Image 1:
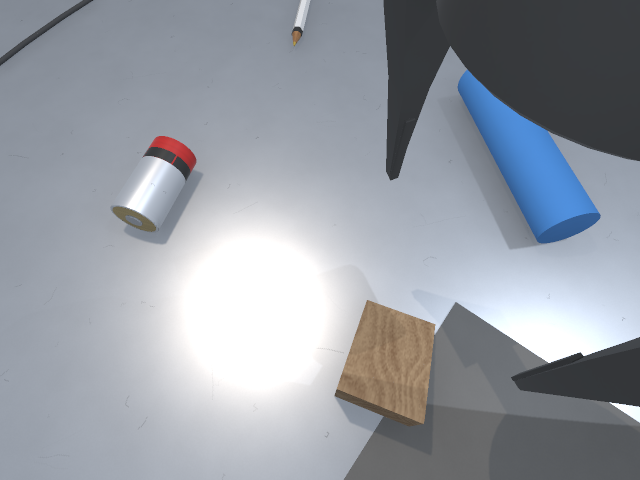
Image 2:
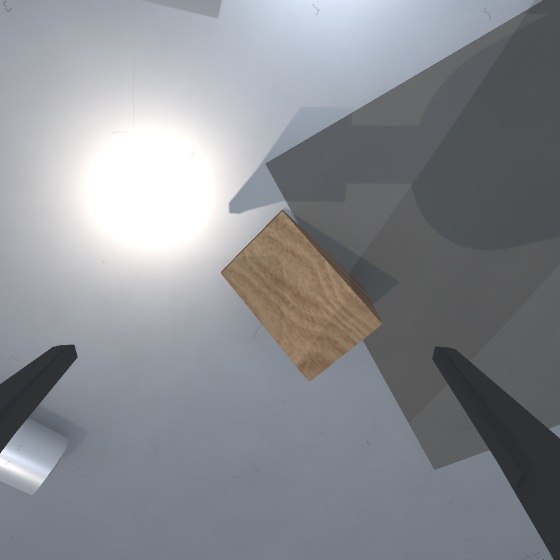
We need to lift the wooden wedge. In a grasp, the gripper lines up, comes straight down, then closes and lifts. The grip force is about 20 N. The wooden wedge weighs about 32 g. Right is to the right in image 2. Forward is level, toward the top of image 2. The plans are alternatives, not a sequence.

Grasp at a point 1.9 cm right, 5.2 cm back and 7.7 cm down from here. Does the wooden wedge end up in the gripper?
No.

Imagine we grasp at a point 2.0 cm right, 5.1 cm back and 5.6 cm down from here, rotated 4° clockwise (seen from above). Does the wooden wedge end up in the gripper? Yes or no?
No

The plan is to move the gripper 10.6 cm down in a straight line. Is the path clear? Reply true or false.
false

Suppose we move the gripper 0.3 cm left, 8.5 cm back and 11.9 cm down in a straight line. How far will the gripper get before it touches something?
About 11.5 cm
